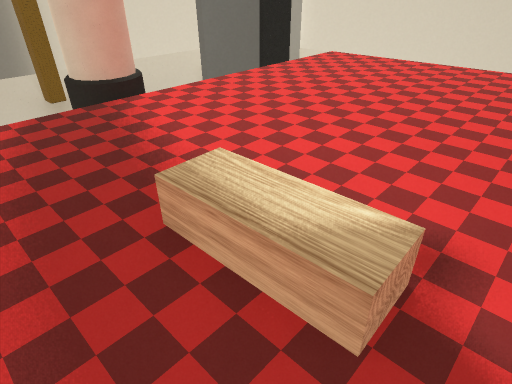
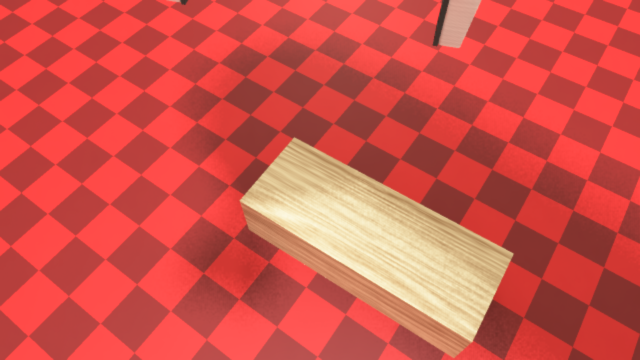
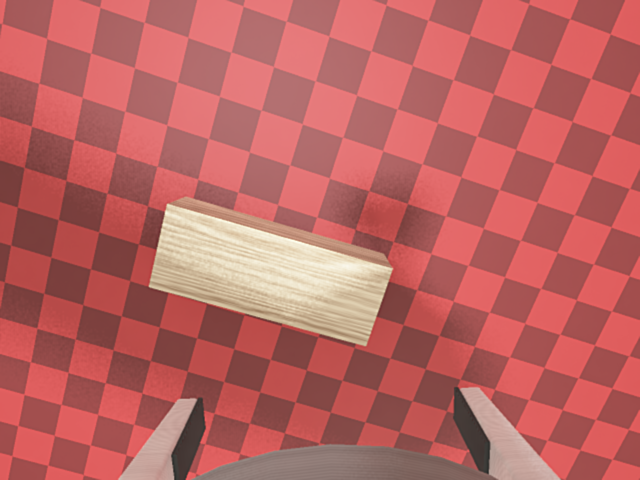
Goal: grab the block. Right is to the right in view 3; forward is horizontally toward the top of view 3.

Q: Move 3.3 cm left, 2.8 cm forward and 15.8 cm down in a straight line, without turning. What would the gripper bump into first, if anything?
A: The block
